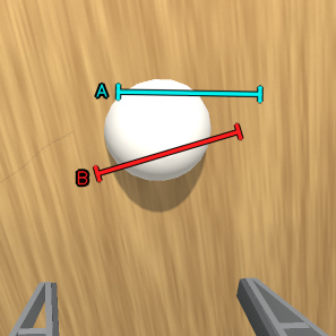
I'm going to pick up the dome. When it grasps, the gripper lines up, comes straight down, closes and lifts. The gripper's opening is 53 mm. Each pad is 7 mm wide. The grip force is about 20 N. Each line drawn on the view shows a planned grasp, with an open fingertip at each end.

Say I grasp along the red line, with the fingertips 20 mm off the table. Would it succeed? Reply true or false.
false
